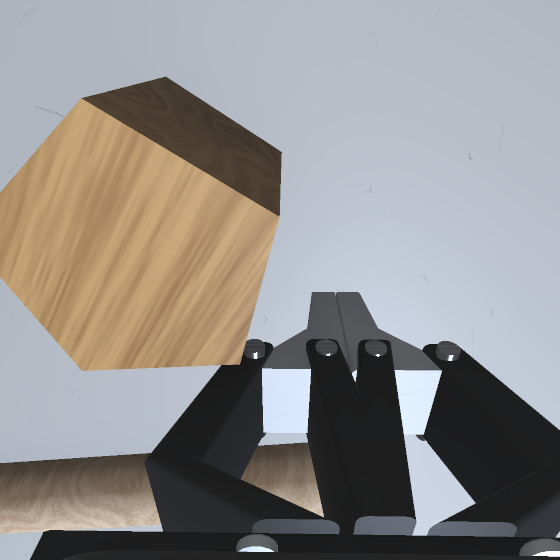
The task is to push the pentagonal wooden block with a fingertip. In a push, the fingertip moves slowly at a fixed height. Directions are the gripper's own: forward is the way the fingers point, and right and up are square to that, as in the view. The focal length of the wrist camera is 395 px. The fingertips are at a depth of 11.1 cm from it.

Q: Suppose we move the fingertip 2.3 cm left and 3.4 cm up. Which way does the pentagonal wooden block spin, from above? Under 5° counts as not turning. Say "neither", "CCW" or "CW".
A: CCW
